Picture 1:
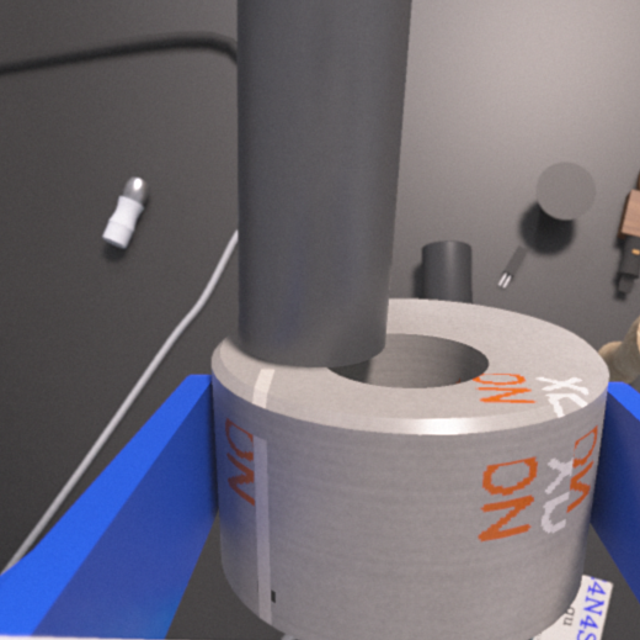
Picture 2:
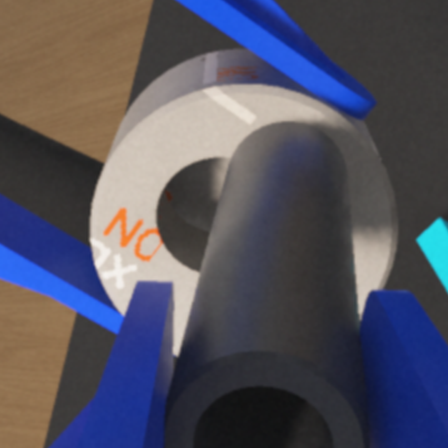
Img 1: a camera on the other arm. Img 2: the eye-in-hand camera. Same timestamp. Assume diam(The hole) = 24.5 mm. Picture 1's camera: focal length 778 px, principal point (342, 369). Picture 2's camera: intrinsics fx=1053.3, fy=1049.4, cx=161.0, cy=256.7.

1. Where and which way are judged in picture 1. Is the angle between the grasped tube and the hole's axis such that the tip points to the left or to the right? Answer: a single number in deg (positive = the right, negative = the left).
-2

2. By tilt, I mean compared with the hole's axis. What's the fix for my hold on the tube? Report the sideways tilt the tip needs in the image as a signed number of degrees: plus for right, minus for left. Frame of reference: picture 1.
2°

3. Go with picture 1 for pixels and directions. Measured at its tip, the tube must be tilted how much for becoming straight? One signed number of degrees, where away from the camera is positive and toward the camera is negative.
-4°

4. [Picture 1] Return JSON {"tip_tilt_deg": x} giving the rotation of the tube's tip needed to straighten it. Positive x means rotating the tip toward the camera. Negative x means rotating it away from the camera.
{"tip_tilt_deg": 4}

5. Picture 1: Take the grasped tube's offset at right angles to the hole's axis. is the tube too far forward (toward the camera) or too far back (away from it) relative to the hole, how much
too far back, 5.8 mm

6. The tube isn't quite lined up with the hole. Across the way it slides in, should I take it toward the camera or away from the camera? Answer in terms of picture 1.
toward
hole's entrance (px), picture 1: (404, 358)
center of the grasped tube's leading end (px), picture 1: (312, 338)
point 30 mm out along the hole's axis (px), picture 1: (412, 145)
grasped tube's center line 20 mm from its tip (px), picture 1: (317, 208)
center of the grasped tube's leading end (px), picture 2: (286, 179)
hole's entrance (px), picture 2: (218, 217)
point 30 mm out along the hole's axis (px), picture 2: (217, 279)
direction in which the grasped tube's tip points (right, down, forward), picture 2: [0.14, -0.38, 0.92]
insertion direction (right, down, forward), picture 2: [0.06, -0.38, 0.92]
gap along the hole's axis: 1.0 mm
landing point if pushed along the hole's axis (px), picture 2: (286, 177)
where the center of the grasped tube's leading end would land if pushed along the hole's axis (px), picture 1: (312, 344)
